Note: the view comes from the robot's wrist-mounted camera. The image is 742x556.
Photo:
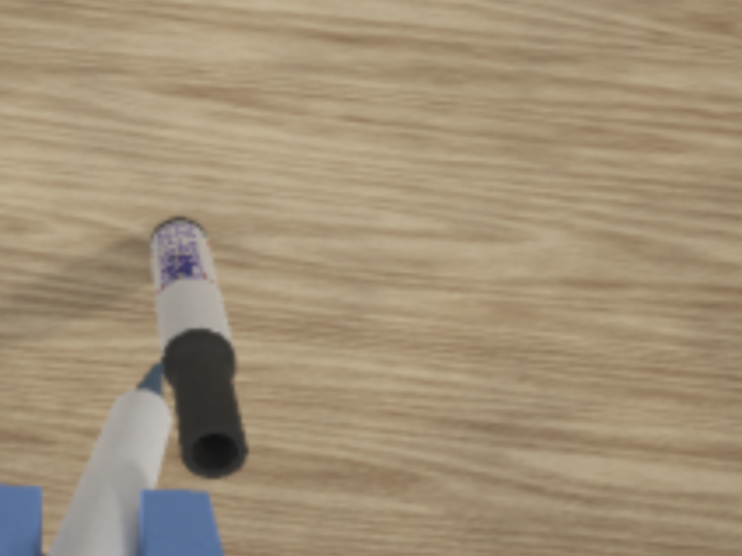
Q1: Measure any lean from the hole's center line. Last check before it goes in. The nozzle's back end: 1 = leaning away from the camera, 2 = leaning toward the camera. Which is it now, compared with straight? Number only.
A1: 2

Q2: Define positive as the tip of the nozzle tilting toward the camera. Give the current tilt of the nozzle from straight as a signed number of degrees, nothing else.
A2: -15.3

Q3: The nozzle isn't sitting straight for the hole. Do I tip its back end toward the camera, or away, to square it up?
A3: Away

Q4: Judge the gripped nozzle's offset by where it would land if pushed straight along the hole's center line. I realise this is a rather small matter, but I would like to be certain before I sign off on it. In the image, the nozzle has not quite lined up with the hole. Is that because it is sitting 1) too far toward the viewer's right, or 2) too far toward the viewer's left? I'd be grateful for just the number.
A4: 2

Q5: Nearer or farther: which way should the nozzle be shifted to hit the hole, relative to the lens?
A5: Farther

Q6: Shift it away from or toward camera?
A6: Away

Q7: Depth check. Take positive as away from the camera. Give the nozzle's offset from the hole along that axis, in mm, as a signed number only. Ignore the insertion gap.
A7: -25.9

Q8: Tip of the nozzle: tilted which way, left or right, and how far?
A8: 8.1° to the right
